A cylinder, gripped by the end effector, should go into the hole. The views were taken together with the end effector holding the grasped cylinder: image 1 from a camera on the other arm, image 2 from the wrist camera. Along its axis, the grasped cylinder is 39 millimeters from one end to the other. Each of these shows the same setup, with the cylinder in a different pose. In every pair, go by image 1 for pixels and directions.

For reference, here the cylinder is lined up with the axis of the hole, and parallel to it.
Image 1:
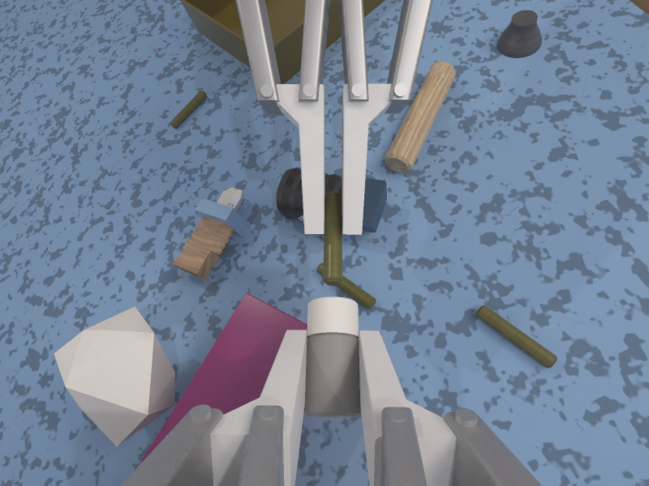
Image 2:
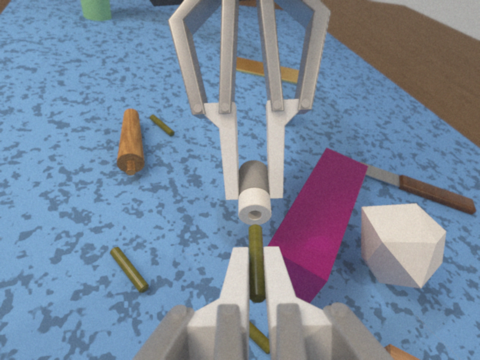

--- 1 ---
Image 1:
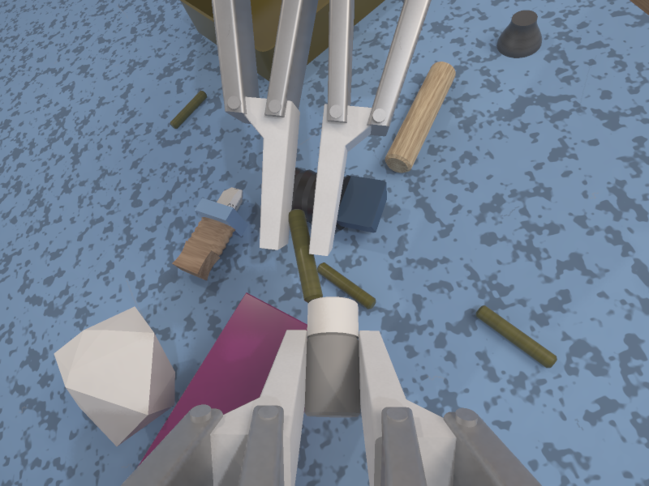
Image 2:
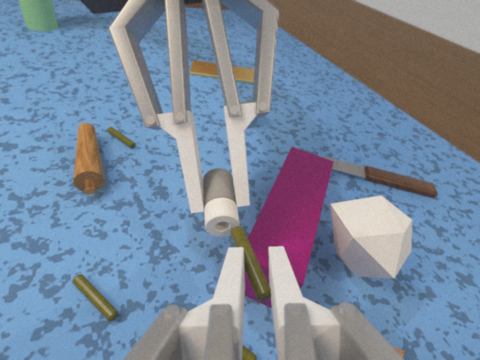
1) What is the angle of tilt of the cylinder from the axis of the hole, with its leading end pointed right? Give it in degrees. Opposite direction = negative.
13

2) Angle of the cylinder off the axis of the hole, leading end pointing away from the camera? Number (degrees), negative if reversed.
-1

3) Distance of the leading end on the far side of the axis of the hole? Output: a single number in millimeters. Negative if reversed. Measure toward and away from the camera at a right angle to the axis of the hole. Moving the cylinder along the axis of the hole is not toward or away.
1.9

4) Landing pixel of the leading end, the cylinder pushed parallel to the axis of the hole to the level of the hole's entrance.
(314, 305)

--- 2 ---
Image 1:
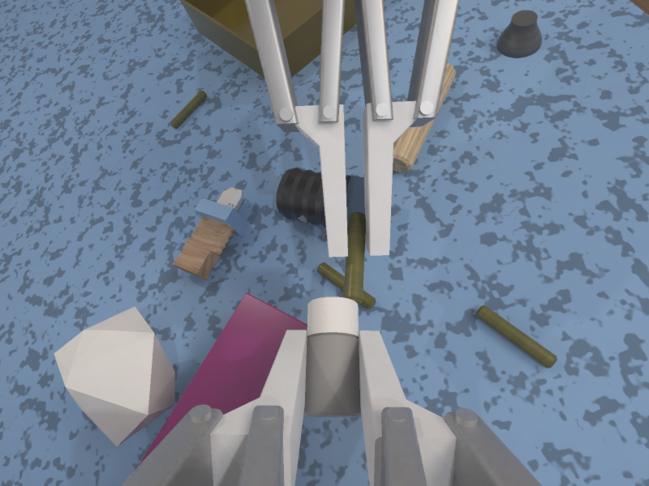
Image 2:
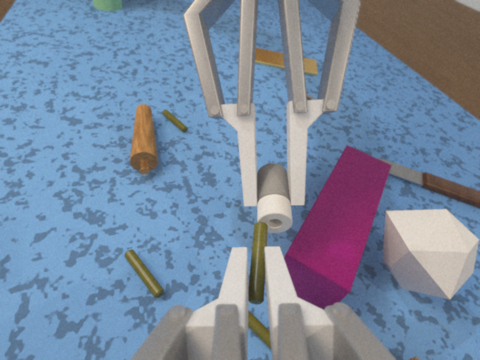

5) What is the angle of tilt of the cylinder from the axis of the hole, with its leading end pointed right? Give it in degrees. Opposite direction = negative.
-4

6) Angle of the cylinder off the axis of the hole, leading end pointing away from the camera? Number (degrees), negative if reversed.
-5

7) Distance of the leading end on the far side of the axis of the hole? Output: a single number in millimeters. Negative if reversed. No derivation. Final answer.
-0.1

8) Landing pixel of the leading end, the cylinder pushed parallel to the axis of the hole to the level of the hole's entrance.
(352, 304)

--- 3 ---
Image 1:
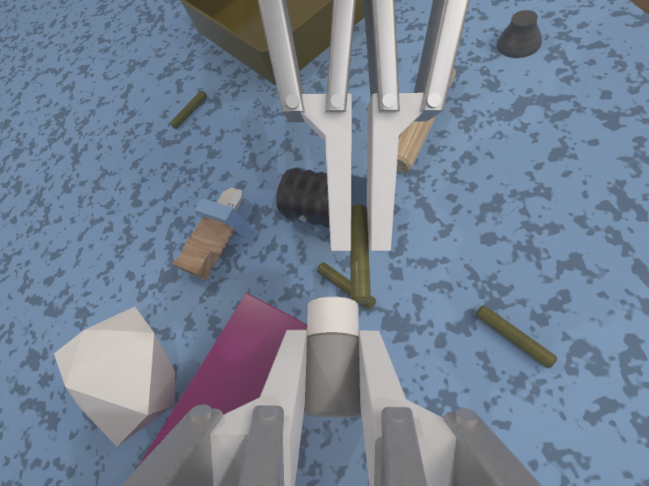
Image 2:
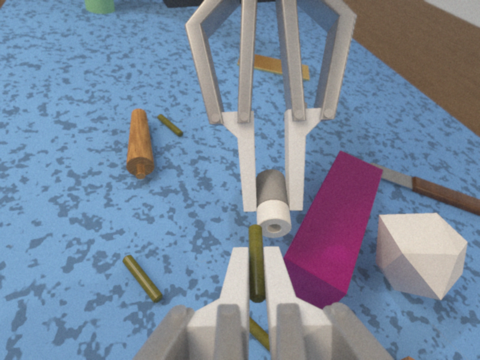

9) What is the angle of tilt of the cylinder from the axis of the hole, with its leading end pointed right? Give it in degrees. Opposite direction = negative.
0

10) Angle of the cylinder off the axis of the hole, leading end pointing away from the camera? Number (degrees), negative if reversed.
2

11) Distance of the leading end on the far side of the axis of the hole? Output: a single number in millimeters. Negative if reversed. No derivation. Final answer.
-1.7

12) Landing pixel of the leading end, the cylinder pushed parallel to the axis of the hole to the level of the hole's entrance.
(361, 302)
